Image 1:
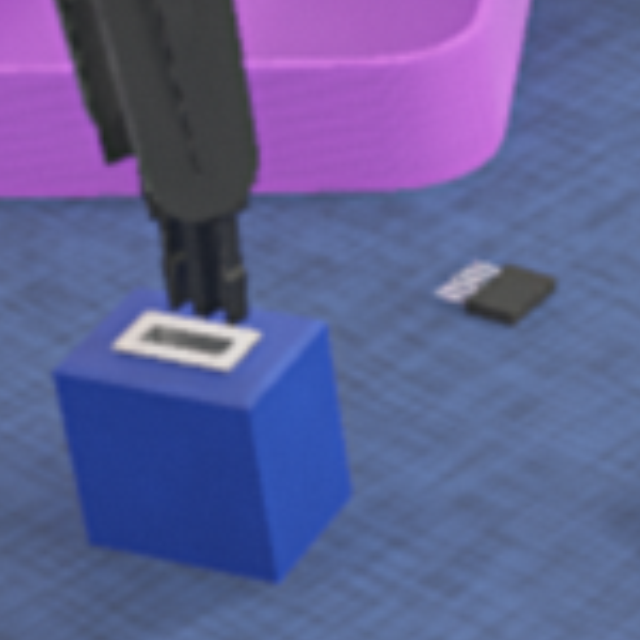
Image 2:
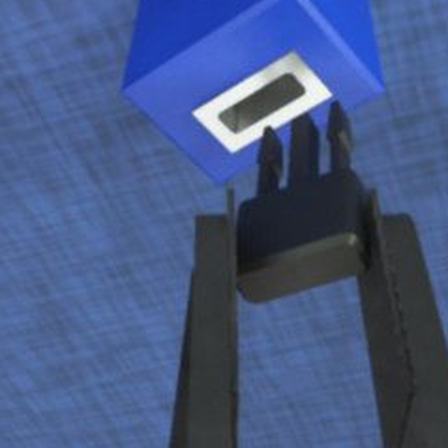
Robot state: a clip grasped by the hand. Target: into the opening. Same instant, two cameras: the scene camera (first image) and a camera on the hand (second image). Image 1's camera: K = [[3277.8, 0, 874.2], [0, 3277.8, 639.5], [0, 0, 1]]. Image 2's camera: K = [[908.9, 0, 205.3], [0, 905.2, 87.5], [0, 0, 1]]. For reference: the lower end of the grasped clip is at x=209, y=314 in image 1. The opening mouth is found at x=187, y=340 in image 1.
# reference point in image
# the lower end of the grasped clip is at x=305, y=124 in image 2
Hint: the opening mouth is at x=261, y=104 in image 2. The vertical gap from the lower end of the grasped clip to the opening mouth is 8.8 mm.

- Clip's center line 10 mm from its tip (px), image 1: x=202, y=263
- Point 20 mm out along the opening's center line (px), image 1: x=169, y=245
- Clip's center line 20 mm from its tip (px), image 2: x=302, y=194
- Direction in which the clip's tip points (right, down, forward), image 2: [0.12, -0.53, 0.84]
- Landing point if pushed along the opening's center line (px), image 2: x=303, y=94
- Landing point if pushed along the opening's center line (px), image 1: x=216, y=355
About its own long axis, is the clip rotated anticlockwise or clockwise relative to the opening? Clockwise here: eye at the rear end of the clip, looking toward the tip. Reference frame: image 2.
Clockwise
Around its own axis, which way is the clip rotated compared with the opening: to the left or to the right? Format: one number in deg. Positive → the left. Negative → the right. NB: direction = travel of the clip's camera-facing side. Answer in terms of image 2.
-10.2
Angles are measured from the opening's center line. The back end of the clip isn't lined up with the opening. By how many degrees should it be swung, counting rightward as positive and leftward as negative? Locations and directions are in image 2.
+3.7°
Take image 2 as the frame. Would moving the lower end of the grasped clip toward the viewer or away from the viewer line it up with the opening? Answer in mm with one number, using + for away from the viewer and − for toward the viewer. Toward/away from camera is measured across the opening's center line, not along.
+2
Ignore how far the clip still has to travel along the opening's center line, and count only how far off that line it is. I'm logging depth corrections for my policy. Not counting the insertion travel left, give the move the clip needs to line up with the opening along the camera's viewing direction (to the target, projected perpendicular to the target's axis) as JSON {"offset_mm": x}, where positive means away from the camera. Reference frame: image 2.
{"offset_mm": 2}
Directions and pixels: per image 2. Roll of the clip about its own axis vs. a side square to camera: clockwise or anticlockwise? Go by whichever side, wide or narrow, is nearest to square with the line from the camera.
Anticlockwise
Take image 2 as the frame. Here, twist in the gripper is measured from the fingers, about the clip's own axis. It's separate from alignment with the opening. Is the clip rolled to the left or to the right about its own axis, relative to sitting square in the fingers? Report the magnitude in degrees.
28.0 degrees left
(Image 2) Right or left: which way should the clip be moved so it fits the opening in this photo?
left
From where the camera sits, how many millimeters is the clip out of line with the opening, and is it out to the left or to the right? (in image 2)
8 mm, to the right
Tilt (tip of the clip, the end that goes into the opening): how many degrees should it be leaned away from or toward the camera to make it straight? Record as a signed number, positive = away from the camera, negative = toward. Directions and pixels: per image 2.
-4.3°
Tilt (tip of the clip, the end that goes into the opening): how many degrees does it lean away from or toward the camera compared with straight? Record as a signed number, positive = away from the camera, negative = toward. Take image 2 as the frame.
4.3°
